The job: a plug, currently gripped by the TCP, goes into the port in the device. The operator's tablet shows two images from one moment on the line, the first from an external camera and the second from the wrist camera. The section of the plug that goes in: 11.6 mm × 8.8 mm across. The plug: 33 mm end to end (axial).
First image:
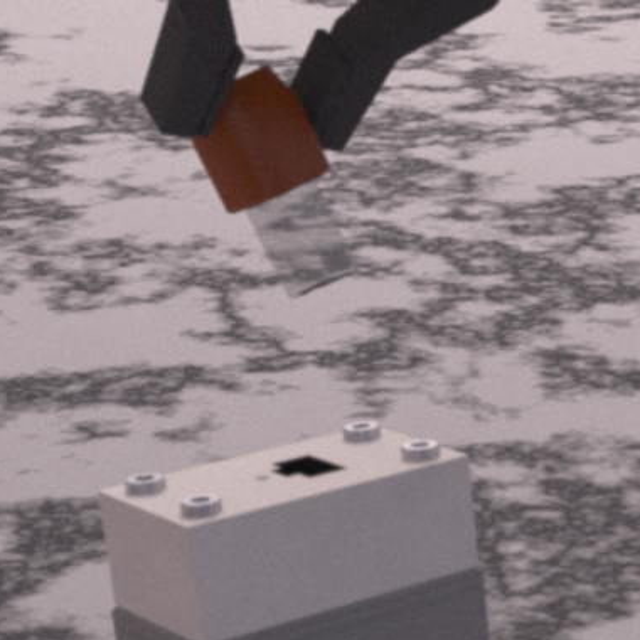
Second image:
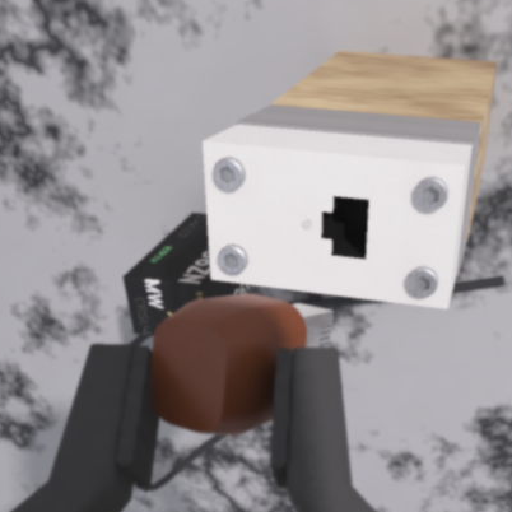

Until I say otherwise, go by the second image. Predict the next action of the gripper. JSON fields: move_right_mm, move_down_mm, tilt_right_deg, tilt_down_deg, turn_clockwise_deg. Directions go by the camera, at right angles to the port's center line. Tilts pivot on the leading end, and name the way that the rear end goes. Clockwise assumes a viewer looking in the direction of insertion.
{"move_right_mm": -0.4, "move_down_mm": -9.8, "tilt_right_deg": 14, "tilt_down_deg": 16, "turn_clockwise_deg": 0}
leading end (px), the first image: [325, 282]
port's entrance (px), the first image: [309, 466]
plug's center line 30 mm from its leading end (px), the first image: [234, 100]
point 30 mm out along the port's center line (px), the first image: [288, 282]
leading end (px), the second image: [312, 341]
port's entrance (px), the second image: [349, 228]
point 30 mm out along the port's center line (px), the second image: [310, 283]
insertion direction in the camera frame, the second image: [0.20, -0.48, 0.85]
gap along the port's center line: 31 mm
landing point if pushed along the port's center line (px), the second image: [352, 275]
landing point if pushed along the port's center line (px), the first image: [346, 476]
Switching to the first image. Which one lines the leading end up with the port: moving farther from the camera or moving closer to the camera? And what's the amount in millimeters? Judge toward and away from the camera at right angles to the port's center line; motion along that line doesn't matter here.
farther, 8 mm
